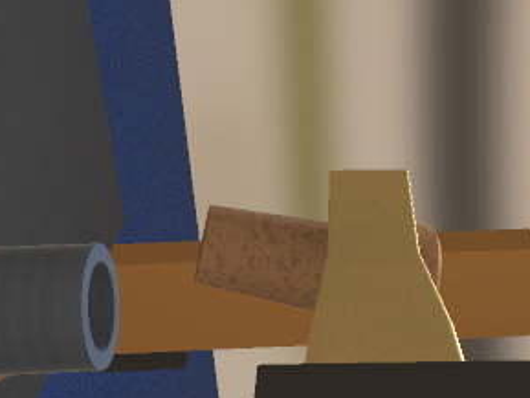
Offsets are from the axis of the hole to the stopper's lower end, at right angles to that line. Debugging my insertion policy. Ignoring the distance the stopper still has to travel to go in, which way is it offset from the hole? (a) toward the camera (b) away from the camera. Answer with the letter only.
a

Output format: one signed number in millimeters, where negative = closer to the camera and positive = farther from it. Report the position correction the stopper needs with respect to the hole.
10.0

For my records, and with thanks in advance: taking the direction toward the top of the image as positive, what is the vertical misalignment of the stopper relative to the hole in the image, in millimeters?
+11.0 mm

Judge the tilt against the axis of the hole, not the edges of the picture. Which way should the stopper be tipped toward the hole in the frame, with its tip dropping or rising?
dropping

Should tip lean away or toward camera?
away

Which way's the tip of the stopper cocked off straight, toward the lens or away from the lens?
Toward

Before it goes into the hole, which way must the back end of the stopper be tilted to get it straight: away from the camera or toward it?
The back end must be tilted 11° toward the camera.
